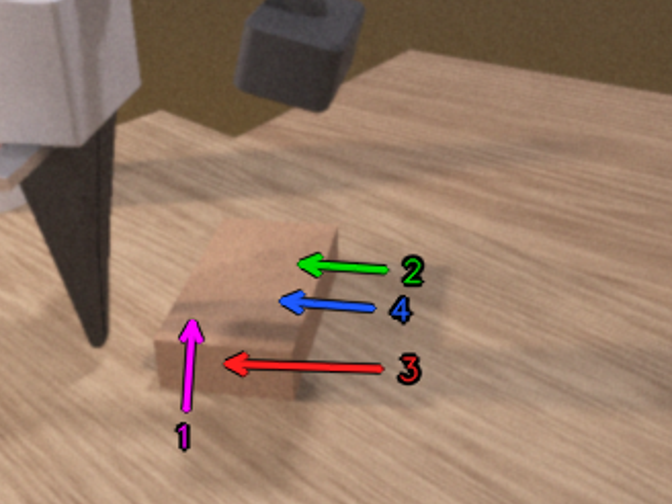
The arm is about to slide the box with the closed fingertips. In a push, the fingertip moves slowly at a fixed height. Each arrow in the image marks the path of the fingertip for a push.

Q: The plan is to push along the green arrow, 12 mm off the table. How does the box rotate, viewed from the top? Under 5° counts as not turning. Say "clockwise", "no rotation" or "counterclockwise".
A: counterclockwise
